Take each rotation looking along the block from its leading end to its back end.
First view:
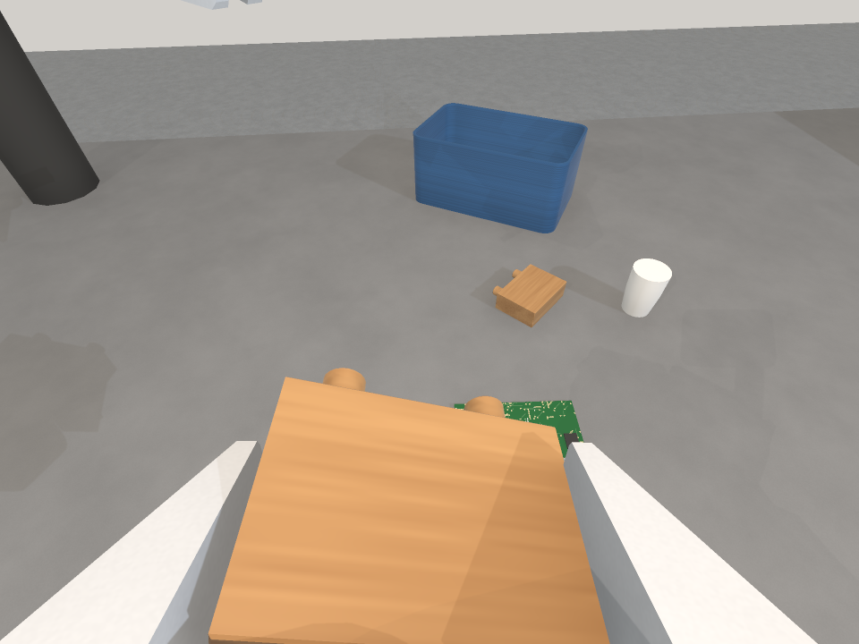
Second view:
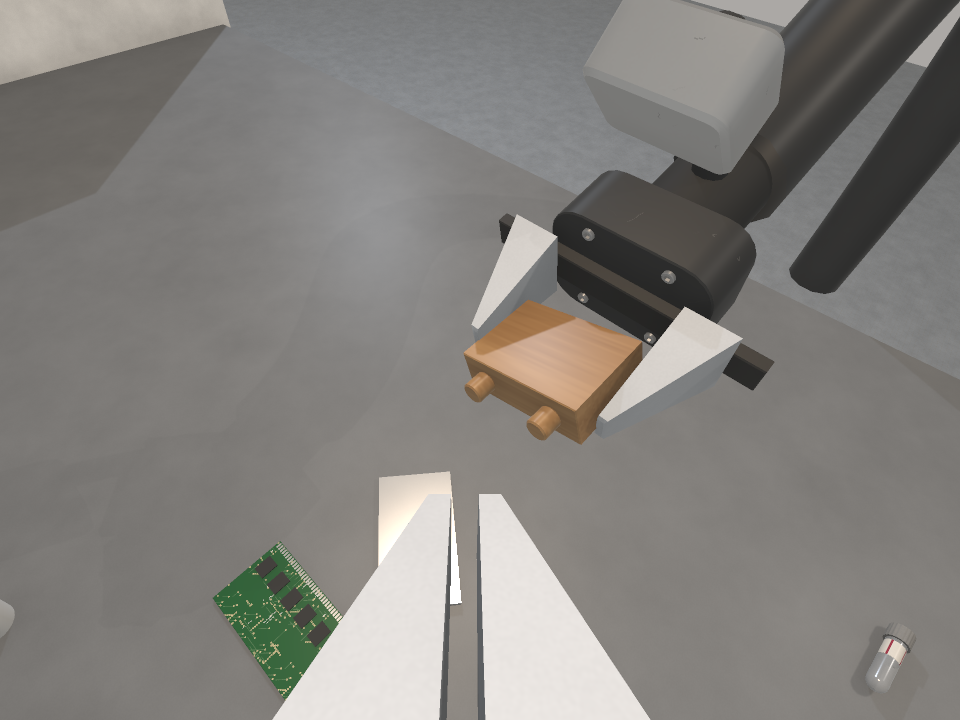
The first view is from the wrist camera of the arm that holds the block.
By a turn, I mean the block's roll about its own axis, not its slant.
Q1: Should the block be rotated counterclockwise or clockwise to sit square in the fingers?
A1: clockwise
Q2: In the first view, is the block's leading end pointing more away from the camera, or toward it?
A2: away
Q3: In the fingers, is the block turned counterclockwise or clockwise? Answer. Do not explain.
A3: counterclockwise
